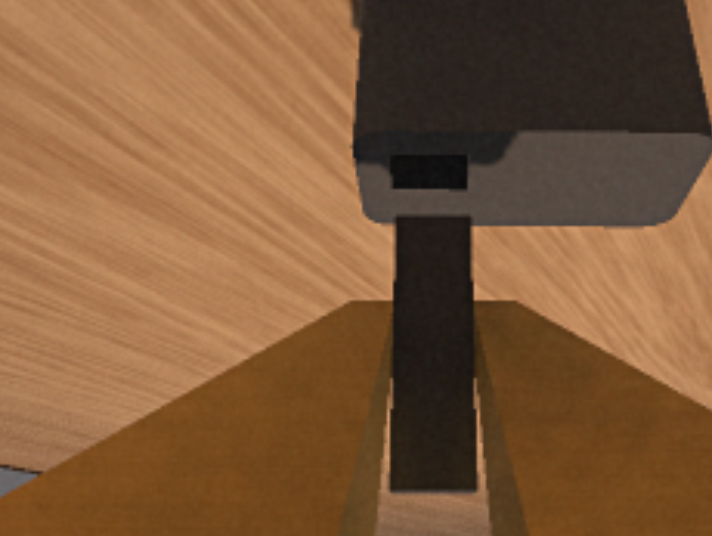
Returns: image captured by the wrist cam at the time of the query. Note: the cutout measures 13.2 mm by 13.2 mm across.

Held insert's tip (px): (433, 226)
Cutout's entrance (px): (429, 172)
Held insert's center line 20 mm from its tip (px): (433, 357)
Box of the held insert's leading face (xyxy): [395, 214, 471, 238]
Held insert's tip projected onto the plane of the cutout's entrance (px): (433, 170)
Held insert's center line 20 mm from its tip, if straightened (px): (432, 354)

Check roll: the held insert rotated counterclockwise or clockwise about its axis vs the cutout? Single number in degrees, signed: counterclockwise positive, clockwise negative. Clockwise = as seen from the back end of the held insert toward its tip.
0

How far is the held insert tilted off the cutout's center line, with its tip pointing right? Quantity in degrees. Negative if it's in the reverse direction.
0

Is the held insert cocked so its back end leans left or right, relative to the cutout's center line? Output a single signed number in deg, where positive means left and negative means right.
0
